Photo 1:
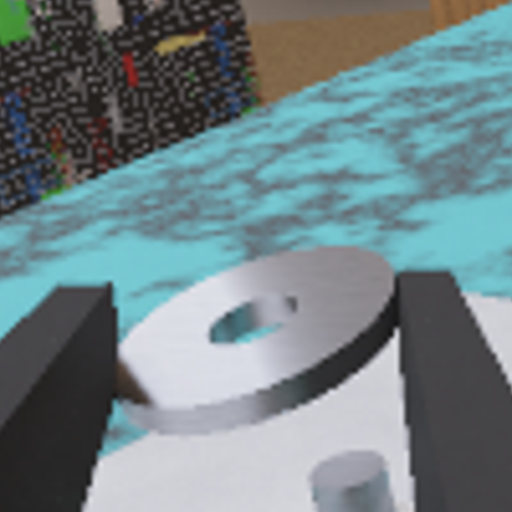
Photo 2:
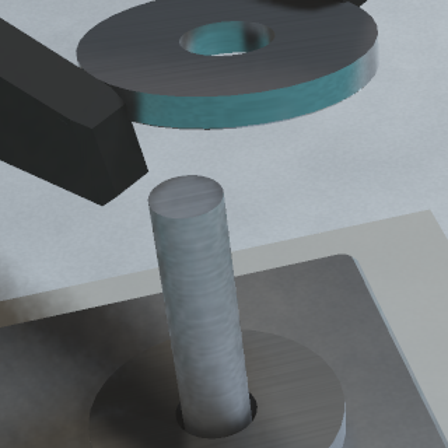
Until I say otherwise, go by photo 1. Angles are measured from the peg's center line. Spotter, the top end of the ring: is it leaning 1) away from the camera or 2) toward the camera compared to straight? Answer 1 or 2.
2

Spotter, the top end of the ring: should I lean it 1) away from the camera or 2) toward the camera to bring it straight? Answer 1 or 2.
1

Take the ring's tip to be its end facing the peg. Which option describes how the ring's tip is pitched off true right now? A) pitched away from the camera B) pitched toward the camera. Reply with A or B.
A

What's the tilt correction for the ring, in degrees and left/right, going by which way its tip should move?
7.1° left

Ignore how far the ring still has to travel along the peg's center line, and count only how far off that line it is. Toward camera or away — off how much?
4.0 mm away from the camera.

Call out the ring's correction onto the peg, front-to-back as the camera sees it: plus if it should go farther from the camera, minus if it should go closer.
-4.0 mm

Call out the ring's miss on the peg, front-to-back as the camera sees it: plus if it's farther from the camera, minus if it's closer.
+4.0 mm

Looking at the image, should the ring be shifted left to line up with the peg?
No

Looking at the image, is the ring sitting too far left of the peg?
Yes

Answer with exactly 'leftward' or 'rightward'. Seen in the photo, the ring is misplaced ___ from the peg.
leftward
